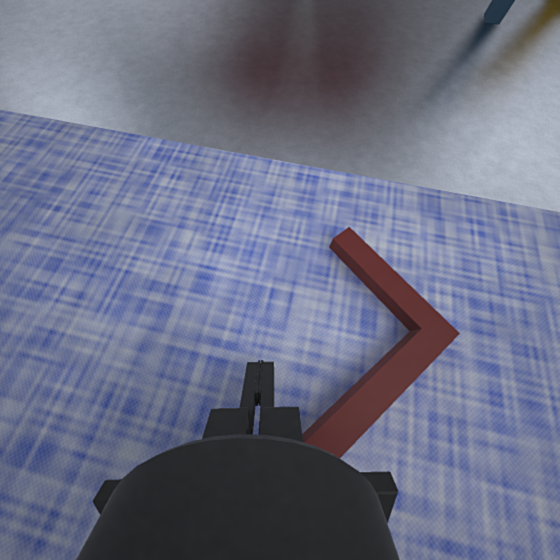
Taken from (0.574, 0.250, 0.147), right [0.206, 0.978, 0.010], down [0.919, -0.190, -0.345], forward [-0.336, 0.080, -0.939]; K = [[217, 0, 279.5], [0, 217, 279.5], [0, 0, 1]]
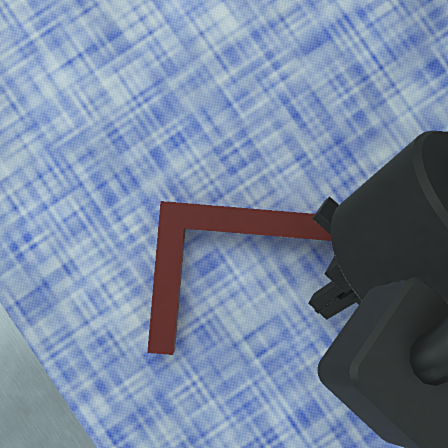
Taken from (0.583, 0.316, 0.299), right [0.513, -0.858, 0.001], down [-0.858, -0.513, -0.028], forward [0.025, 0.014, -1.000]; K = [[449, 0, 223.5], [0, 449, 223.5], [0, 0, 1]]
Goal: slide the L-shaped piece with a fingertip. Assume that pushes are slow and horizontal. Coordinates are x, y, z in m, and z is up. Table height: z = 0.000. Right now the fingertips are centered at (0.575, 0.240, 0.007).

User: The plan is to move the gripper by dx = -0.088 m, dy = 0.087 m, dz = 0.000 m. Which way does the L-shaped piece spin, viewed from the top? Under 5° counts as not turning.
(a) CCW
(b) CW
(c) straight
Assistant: b

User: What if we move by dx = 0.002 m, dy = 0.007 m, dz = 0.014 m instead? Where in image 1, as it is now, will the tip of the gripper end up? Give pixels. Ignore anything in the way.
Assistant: (273, 368)

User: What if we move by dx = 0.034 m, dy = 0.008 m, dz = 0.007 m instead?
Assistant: (286, 432)
